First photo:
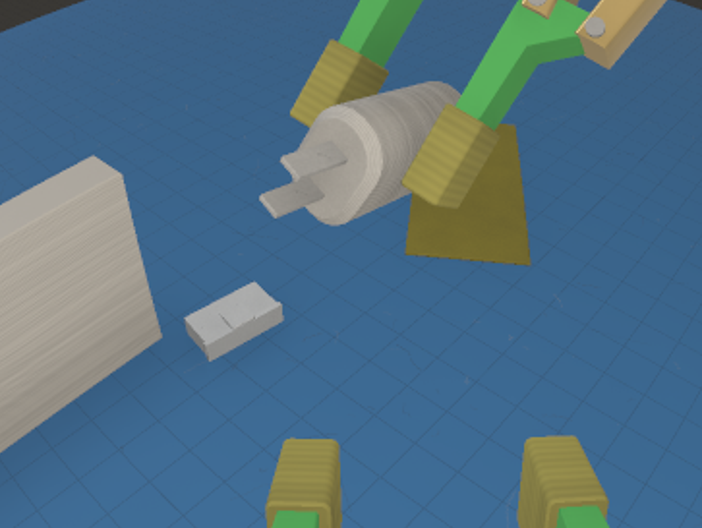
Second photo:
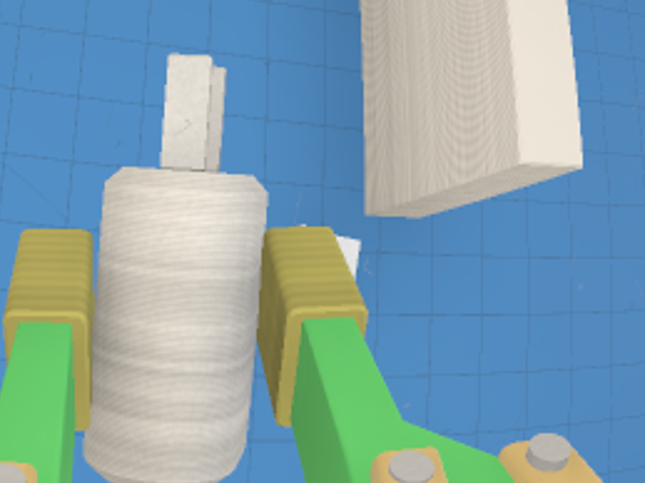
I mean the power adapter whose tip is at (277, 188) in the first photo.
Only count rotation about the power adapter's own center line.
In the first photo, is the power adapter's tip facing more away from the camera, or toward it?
toward

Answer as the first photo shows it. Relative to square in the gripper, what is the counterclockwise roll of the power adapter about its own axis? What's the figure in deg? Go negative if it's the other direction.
-15

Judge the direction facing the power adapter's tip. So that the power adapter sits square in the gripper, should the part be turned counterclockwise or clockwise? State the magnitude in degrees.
15° counterclockwise

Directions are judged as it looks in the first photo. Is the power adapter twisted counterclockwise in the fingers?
no

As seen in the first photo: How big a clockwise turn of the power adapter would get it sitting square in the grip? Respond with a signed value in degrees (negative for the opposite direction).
-15
